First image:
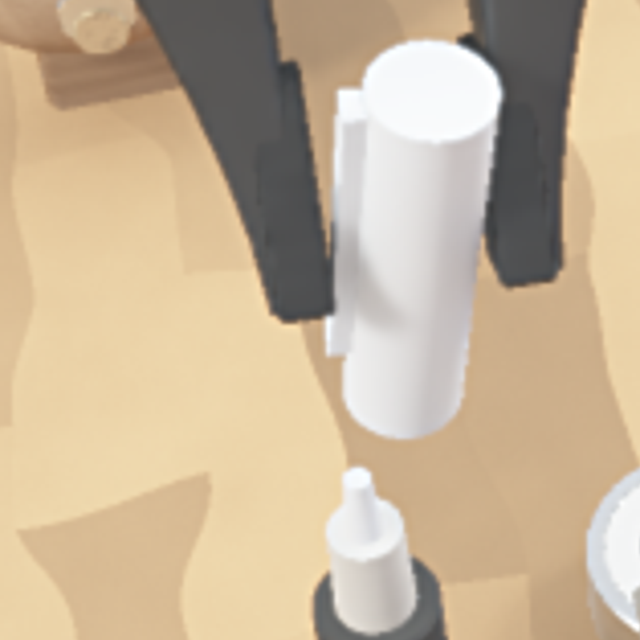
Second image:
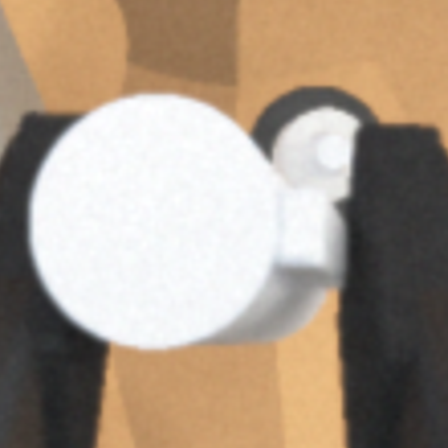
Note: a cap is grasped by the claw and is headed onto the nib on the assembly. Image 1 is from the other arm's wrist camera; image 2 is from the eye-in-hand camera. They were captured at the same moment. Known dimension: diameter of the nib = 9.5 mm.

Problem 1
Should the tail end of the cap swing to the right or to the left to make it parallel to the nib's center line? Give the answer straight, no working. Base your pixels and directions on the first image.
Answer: Left

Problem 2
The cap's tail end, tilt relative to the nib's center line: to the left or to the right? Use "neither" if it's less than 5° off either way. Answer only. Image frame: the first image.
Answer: Right

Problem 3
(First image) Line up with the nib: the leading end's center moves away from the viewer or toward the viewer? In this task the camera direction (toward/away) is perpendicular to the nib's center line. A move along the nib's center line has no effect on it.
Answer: Toward

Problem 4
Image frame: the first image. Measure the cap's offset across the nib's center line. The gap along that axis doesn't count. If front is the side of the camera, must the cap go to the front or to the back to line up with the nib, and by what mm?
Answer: To the front, 10 mm.

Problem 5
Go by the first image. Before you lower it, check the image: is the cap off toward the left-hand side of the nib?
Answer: No

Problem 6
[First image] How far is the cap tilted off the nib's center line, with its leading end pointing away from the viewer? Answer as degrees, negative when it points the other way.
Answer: +6

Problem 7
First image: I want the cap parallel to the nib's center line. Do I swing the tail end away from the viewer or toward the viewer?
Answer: Away

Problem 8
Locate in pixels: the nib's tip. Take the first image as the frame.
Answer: (356, 478)

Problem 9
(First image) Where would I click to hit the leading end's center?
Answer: (402, 391)

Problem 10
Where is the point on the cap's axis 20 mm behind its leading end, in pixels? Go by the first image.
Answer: (413, 278)

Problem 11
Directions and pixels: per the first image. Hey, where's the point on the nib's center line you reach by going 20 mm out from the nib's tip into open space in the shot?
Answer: (337, 356)

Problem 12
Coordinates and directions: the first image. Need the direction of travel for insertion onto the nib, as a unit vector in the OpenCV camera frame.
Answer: [0.05, 0.73, 0.68]

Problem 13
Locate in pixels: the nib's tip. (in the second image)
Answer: (333, 151)

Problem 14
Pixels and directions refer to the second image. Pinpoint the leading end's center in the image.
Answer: (256, 267)

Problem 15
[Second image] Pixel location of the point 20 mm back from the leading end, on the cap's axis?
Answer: (226, 253)

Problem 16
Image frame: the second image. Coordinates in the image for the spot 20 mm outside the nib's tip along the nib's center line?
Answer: (353, 143)

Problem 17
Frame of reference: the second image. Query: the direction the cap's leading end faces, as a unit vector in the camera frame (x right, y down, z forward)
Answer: [0.12, 0.06, 0.99]

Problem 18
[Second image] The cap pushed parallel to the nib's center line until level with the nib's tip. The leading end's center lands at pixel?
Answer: (256, 266)

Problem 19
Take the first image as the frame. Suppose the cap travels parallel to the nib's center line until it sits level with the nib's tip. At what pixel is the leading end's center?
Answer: (403, 398)
